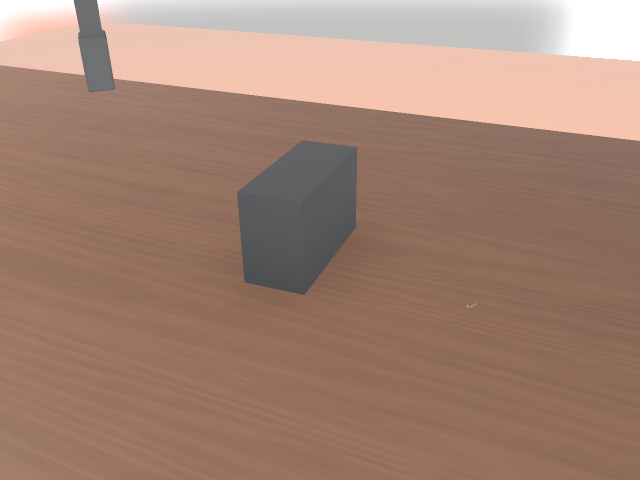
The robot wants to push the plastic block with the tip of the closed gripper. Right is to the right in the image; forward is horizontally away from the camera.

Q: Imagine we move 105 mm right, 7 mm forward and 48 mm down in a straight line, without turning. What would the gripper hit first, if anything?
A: The plastic block
